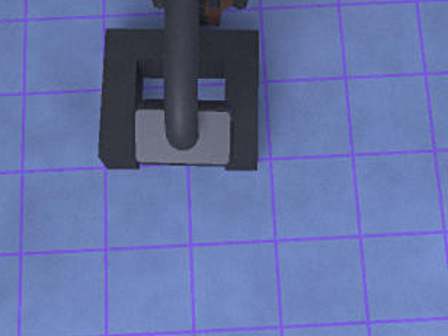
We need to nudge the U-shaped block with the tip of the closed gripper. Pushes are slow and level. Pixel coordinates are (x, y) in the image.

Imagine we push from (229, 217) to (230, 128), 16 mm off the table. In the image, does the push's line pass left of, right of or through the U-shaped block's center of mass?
Right of it

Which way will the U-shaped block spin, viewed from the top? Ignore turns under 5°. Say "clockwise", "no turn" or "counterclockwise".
counterclockwise
